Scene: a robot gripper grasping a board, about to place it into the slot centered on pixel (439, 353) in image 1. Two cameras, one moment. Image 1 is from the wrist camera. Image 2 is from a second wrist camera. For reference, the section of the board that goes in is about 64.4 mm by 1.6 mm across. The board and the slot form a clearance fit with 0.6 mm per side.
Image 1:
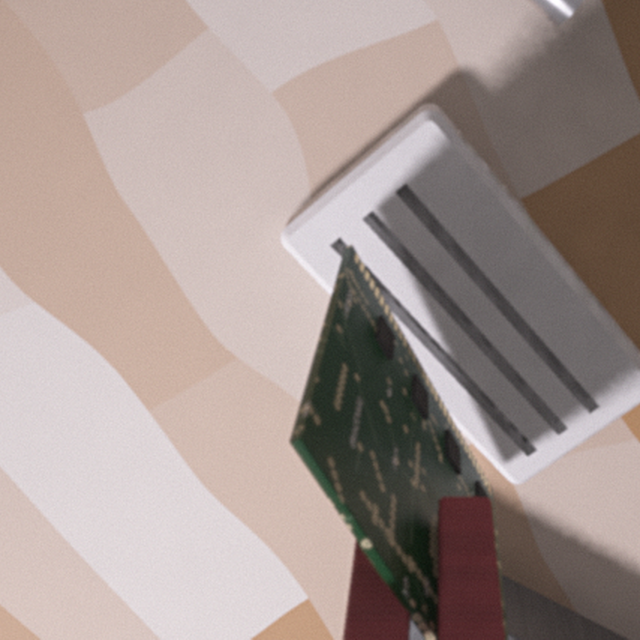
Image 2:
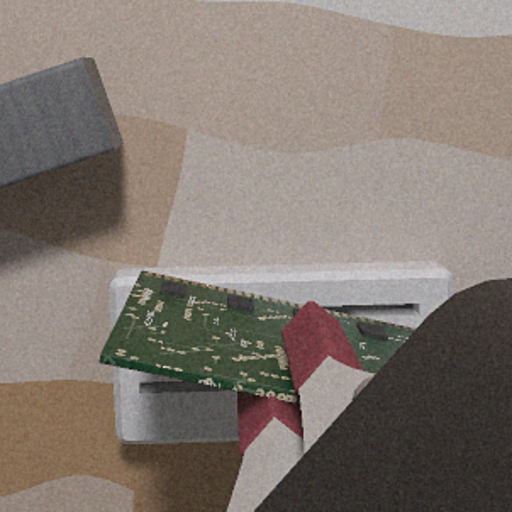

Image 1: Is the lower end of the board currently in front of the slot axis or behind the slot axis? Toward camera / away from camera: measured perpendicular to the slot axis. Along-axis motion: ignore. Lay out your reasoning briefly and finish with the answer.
Image 1: leading end at (424, 375), slot at (439, 353)
Image 2: leading end at (282, 303), slot at (278, 313)
Let g be the gap along the axis, d the offset away from image 1's camera, and s the offset to the right in image 1
s ≈ -3.3 mm
In image 1 it looks 4.4 mm out along the axis: 0.45 g + 0.89 d + 0.02 s = 4.4
In image 2 it looks -1.7 mm out along the axis: 0.29 g - 0.79 d + 0.54 s = -1.7
Solving: g = 5.9 mm, d = 2.1 mm
=> behind
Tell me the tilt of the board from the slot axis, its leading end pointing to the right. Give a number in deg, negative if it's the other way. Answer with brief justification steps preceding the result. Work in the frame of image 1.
Leading end at (424, 375)
50 mm back along its center line: (420, 551)
If it were straight, that would be at (423, 540)
The difference has a component of 3.4 px to the left
At about 6.8 px/mm, that's 3.4 / 6.8 = 0.5 mm
Its tail end leans asin(0.5 / 50) = 1° that way, so its leading end points to the right
=> 1
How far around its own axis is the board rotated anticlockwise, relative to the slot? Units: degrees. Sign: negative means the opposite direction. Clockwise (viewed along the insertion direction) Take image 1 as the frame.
-13
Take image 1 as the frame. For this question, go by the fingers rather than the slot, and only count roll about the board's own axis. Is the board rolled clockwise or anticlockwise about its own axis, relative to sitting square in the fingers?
anticlockwise
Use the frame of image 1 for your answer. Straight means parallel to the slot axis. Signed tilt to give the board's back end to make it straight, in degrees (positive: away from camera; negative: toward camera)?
-2°
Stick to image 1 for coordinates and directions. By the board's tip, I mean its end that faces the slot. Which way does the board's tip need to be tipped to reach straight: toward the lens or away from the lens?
Away from the lens, by 2°.
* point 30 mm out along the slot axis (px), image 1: (442, 431)
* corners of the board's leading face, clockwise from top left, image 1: (347, 251), (355, 248), (490, 483), (483, 486)
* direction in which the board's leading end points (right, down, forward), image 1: [-0.01, -0.40, 0.91]
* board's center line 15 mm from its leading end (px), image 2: (287, 320)
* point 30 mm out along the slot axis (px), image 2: (291, 355)
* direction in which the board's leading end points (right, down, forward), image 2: [-0.01, -0.18, 0.98]
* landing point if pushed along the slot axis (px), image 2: (280, 296)
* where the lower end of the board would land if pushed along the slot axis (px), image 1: (424, 362)
